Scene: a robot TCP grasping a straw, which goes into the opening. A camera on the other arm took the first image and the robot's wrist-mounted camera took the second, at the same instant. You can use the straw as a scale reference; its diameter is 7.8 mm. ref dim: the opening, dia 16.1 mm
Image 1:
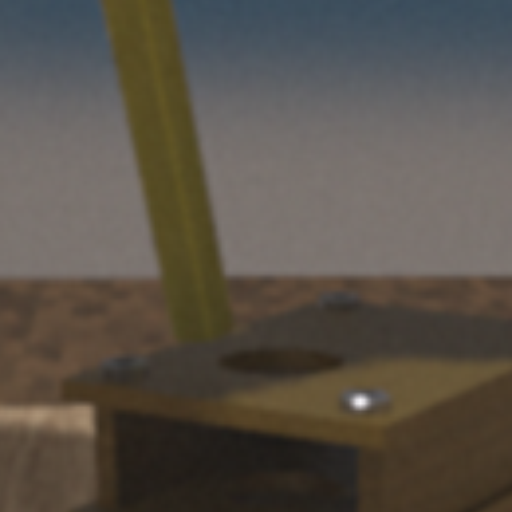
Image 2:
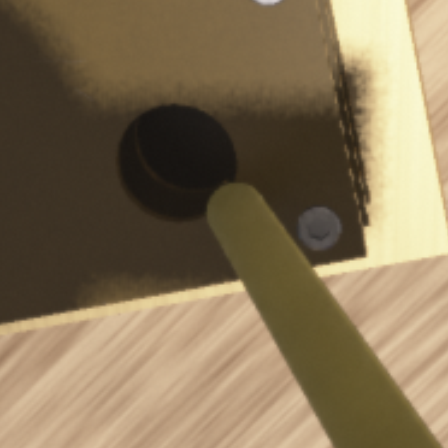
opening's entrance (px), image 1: (281, 361)
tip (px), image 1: (204, 330)
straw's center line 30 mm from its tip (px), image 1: (153, 82)
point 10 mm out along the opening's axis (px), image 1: (280, 281)
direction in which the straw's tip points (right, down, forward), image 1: [0.14, 0.82, 0.55]
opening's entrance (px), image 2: (176, 163)
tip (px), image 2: (235, 211)
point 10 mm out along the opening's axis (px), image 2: (166, 180)
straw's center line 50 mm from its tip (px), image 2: (310, 328)
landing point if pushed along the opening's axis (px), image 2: (238, 203)
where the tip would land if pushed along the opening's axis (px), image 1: (204, 365)
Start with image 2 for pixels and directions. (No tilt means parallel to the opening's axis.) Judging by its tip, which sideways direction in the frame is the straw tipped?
Left
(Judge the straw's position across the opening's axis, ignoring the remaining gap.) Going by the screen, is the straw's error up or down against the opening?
The error is down on the screen.
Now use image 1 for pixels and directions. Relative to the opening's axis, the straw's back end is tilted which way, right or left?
left
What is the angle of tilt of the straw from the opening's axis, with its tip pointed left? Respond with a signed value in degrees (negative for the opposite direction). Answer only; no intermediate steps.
-10
